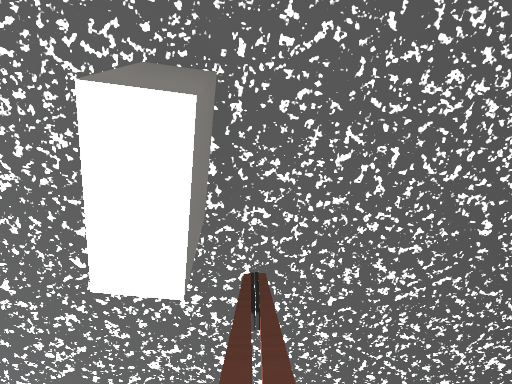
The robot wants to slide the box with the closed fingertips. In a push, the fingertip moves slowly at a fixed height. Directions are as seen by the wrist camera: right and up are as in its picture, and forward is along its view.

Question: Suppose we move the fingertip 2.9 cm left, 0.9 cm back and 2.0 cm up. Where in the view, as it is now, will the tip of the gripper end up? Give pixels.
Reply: (173, 232)

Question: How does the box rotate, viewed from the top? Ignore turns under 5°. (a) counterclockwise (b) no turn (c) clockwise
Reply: c
